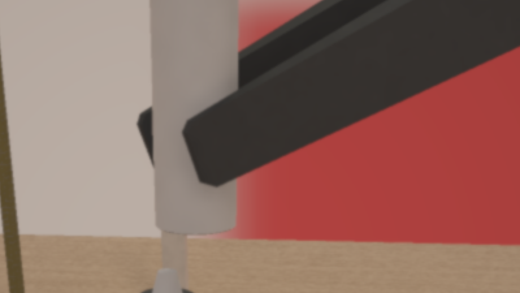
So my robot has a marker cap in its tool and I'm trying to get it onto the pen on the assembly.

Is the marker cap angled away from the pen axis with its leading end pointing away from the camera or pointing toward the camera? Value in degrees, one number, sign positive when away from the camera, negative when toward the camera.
0
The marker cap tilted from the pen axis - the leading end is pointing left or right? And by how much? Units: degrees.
Right, 1°
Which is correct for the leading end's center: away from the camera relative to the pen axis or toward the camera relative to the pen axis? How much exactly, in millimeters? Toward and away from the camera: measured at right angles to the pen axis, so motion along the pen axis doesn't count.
Toward, 0.7 mm
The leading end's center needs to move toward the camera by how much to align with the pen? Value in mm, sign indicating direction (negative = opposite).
-0.7
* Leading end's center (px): [195, 225]
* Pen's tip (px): [167, 271]
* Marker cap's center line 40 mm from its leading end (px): [194, 24]
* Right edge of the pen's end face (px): [176, 271]
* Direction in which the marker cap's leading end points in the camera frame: [0.01, 0.95, 0.31]
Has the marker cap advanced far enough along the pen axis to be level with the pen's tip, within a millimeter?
No
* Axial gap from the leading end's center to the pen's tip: 10.4 mm
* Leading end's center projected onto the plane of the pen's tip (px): [195, 272]
